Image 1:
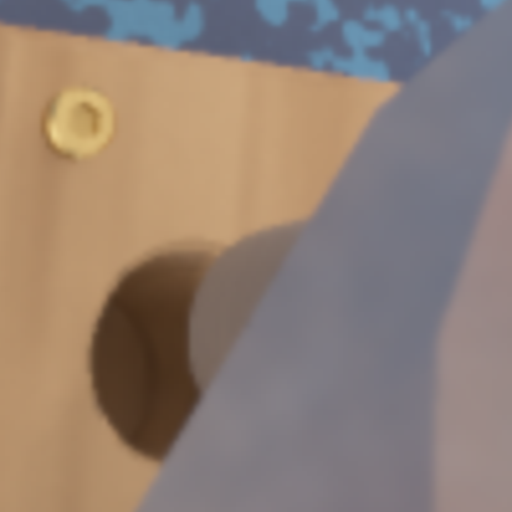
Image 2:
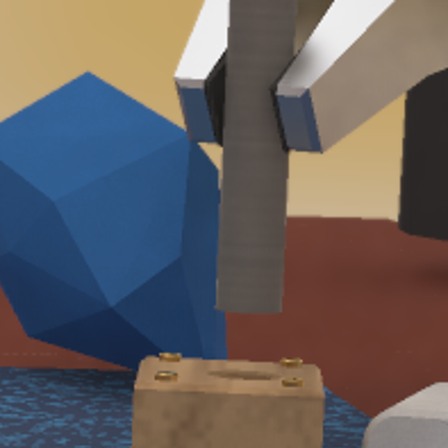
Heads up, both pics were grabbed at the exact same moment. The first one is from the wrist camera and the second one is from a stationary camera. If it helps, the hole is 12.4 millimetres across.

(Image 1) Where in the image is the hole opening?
[193, 355]
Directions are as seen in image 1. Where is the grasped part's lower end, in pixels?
[287, 336]
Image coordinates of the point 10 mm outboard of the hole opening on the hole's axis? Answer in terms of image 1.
[274, 339]
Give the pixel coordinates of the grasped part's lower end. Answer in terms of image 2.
[248, 310]
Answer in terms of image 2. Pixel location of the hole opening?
[244, 375]
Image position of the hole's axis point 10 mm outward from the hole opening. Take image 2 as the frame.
[247, 319]
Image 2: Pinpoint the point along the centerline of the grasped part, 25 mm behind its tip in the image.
[255, 170]
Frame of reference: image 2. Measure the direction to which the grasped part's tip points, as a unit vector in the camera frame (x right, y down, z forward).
[-0.05, 0.98, 0.19]
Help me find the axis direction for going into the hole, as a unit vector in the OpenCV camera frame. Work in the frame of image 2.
[-0.05, 0.98, 0.19]
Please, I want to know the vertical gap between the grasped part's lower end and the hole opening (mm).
11.8
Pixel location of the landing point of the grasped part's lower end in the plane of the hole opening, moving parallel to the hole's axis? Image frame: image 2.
[245, 375]
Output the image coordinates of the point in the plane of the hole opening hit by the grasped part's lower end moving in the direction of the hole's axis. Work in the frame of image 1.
[190, 355]
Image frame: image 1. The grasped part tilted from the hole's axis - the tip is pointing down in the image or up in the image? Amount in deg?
0.1 deg up
